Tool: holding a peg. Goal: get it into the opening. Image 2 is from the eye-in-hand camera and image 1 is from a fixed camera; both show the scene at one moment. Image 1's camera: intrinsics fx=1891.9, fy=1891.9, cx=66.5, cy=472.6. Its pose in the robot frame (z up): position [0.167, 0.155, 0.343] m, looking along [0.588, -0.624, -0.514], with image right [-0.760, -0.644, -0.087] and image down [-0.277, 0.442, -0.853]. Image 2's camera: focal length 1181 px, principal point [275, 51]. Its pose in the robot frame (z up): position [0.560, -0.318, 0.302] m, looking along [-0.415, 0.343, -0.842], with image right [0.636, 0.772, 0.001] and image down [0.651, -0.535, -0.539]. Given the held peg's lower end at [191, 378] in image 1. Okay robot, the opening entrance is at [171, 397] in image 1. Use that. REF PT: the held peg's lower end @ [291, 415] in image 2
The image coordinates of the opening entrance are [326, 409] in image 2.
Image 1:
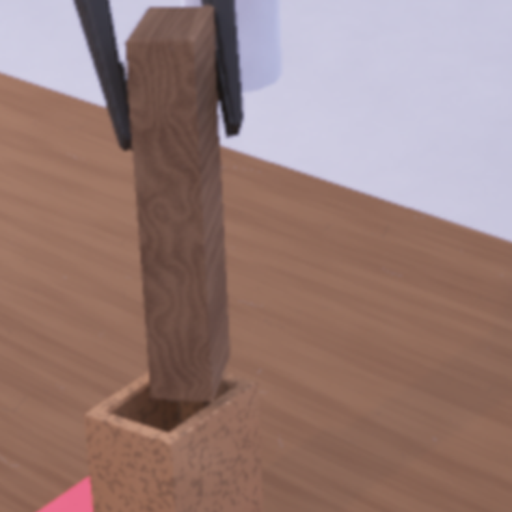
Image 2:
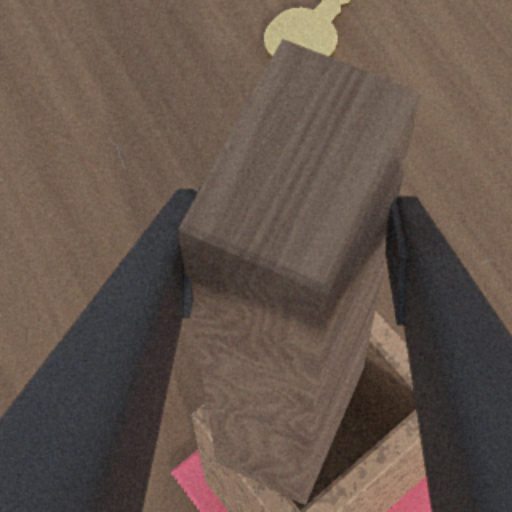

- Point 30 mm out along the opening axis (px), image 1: [165, 315]
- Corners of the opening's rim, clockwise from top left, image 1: [107, 411], [174, 366], [234, 384], [167, 431]
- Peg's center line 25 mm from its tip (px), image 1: [187, 310]
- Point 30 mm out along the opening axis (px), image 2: [332, 365]
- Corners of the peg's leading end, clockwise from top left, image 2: [280, 336], [358, 371], [303, 500], [221, 461]
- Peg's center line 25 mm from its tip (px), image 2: [293, 379]
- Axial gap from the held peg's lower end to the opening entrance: 4.4 mm
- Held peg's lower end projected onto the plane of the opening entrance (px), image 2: [291, 420]
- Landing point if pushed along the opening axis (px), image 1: [192, 390]
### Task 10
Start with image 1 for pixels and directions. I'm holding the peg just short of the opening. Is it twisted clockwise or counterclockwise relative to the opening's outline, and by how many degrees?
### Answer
Counterclockwise, 26 degrees.
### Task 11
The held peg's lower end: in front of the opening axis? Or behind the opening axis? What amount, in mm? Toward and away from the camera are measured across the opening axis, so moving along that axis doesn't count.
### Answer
4.0 mm behind
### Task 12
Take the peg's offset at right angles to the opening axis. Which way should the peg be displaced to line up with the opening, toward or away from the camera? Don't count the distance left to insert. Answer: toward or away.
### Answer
toward
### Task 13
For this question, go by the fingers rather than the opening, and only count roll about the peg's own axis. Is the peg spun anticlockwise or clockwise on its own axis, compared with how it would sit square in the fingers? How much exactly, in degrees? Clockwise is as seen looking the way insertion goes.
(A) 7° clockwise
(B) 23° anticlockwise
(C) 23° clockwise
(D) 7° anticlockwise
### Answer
C
